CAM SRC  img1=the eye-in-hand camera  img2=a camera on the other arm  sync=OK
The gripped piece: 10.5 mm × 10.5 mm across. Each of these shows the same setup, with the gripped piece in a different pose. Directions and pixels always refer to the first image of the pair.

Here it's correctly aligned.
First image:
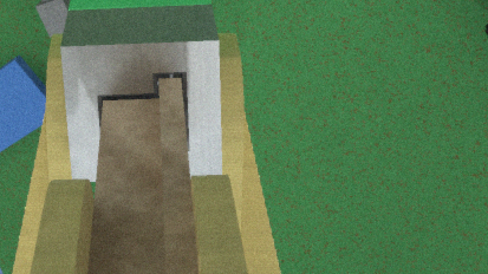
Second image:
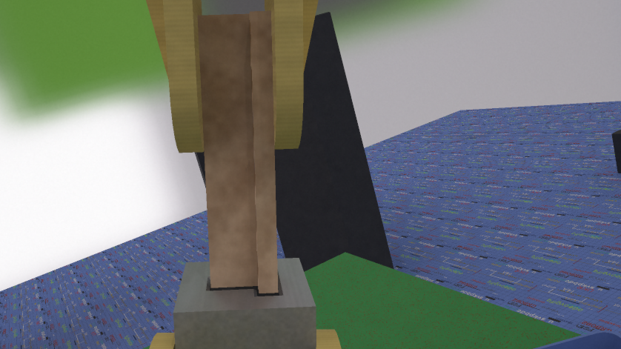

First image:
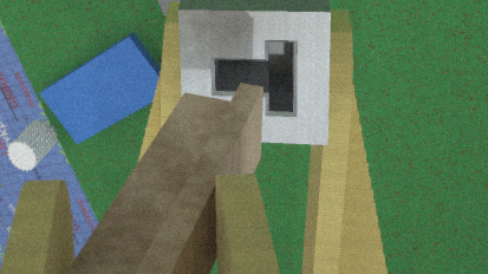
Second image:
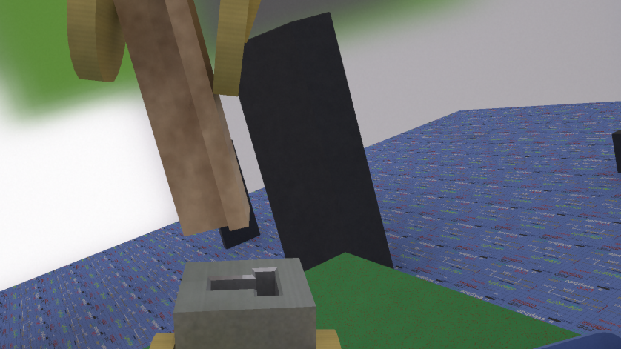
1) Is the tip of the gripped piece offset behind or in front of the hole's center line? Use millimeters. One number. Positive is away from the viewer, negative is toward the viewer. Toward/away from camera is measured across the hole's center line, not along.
0.5
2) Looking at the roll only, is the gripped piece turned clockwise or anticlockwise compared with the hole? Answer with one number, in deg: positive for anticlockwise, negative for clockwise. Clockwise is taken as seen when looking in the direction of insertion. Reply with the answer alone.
-2
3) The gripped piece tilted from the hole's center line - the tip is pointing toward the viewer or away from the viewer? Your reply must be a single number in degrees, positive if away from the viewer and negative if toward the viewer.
-2
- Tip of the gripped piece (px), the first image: (222, 114)

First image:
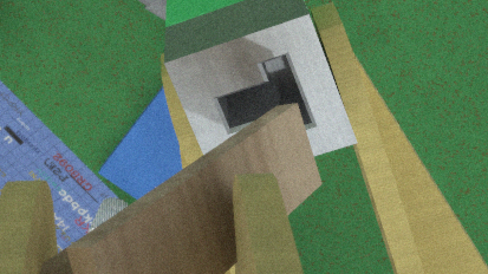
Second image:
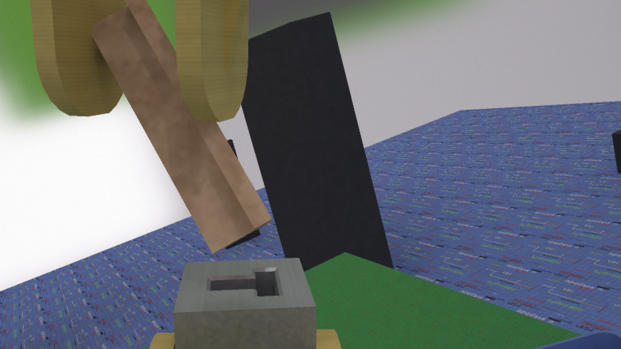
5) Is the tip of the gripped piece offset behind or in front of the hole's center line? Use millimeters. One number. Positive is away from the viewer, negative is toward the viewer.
1.9
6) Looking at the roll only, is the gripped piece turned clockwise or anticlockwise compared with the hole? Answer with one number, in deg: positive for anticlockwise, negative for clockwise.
1
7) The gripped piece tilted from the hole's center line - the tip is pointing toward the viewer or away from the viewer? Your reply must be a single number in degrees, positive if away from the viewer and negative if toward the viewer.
14
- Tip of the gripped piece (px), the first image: (273, 147)
